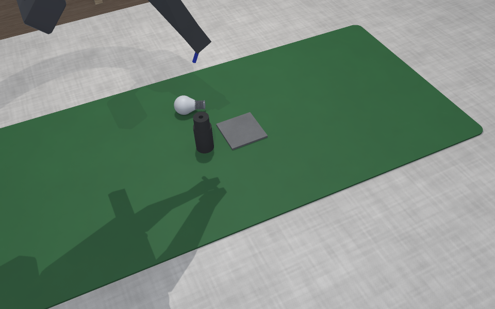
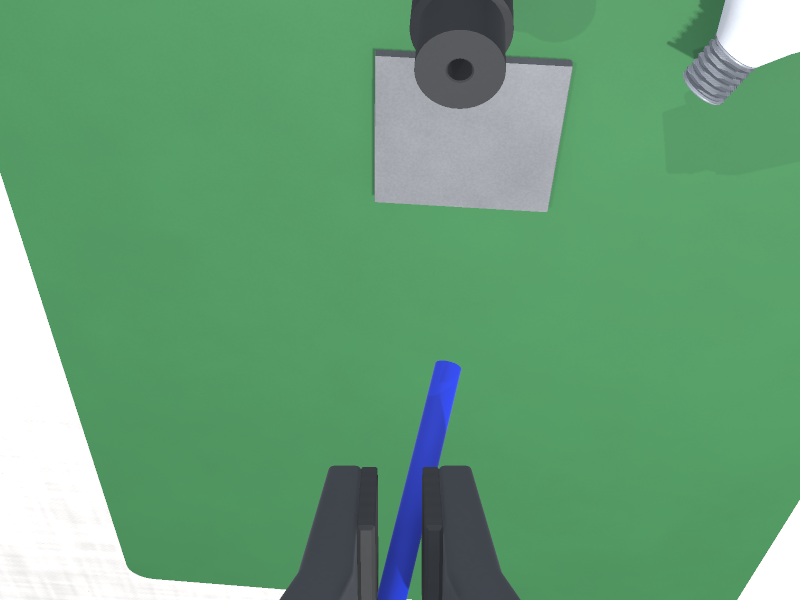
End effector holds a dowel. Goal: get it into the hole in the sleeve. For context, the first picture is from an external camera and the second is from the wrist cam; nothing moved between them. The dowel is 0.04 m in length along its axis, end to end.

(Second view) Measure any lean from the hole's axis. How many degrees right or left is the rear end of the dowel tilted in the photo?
11° left.

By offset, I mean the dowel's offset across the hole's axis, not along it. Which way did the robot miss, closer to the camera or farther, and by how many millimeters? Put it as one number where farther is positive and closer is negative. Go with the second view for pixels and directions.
+1.2 mm

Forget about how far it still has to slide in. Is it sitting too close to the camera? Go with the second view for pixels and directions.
No

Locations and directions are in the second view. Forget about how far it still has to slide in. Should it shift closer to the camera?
Yes

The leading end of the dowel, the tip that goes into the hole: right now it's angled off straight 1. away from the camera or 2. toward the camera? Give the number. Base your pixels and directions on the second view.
2
